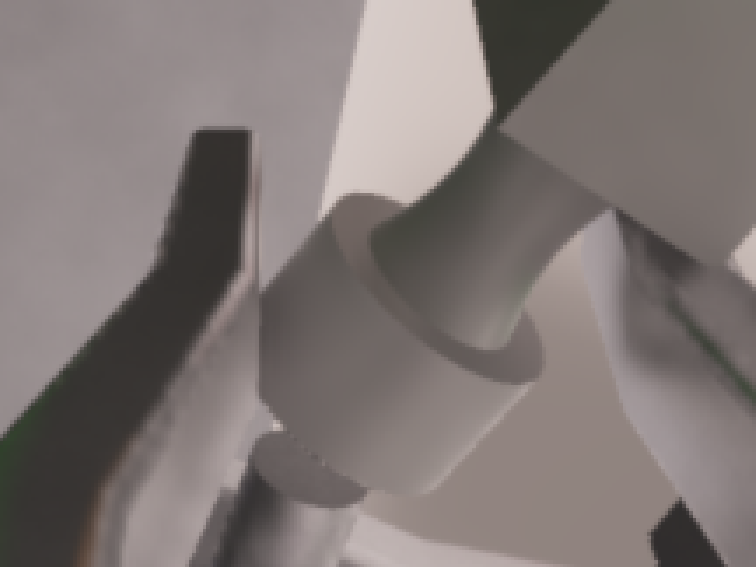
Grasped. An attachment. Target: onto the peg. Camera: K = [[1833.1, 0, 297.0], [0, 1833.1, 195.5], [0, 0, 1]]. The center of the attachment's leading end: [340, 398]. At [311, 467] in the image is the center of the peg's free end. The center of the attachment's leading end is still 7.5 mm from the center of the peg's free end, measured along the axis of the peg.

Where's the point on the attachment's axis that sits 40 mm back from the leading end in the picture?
[666, 26]

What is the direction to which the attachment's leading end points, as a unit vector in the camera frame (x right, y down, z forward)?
[-0.58, 0.71, 0.40]

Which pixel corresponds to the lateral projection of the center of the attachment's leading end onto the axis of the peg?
[338, 395]

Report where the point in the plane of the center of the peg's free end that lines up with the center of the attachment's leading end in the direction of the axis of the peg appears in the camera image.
[312, 470]

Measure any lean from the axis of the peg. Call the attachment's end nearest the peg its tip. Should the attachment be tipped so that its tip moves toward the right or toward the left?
Its tip should move toward the right.

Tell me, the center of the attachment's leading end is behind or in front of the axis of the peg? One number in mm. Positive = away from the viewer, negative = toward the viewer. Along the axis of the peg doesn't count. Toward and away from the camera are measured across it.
-0.3
